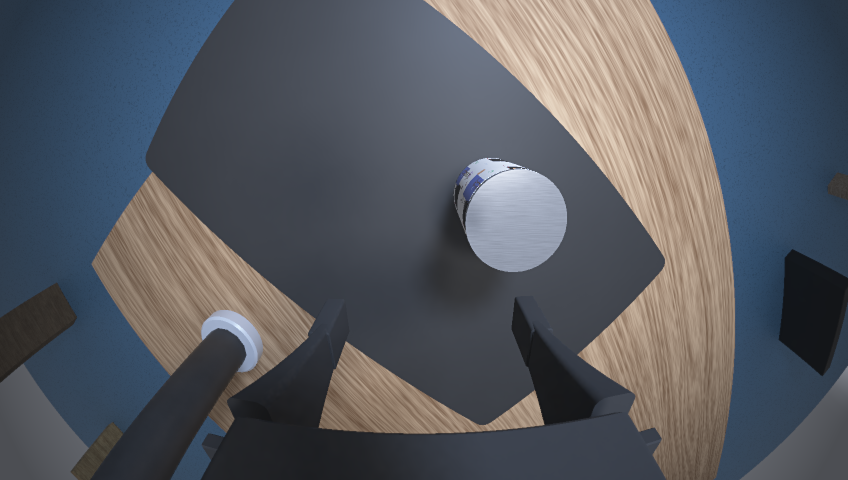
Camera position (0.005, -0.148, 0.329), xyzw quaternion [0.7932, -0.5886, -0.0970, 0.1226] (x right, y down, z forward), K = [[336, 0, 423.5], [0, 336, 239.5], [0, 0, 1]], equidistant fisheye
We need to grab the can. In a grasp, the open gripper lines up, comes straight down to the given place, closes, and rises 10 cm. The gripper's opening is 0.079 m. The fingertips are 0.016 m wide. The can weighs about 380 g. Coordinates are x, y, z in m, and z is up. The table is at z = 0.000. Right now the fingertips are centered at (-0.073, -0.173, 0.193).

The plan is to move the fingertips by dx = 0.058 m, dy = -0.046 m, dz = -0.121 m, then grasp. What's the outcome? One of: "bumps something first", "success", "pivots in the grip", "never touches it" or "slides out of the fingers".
success

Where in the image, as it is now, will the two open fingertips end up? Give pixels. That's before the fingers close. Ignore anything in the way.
(456, 186) and (552, 187)

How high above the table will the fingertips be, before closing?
0.071 m

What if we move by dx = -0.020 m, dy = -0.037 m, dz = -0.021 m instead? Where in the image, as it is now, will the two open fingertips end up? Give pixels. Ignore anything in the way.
(411, 341) and (546, 336)

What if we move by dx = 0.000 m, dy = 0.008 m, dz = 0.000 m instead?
(332, 311) and (498, 310)
